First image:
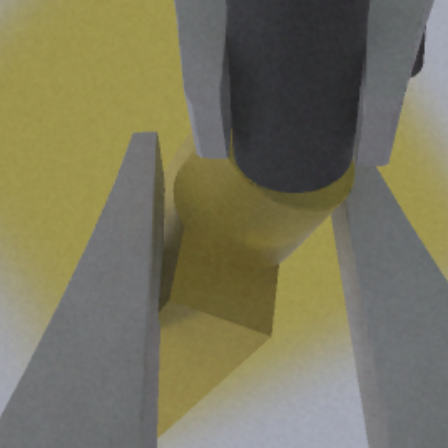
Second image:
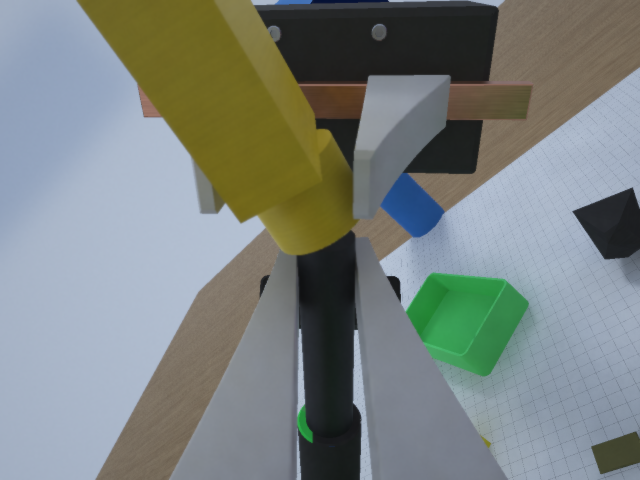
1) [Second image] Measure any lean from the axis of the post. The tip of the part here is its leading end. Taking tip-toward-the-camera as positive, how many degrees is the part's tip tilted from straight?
-3 degrees
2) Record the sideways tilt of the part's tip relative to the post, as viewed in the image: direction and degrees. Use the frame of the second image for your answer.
Right, 28°
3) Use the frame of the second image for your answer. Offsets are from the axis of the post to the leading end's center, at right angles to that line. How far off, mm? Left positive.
0.7 mm
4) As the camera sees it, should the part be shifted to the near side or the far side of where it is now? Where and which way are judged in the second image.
the far side
